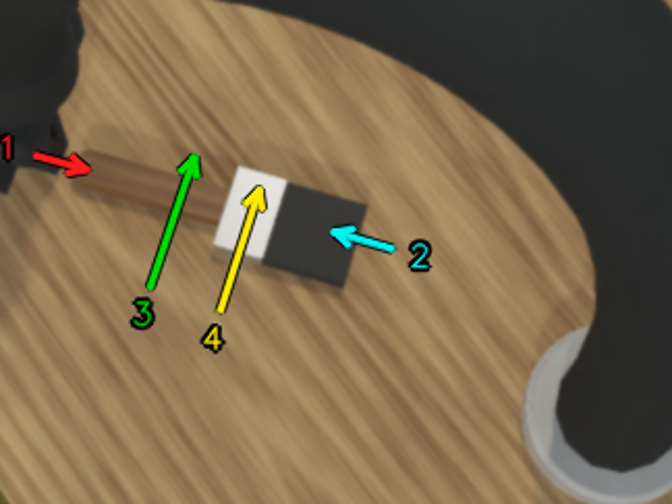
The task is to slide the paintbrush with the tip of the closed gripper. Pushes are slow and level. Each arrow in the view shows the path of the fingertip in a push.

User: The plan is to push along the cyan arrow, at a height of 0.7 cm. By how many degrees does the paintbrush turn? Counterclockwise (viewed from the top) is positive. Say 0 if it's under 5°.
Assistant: 0
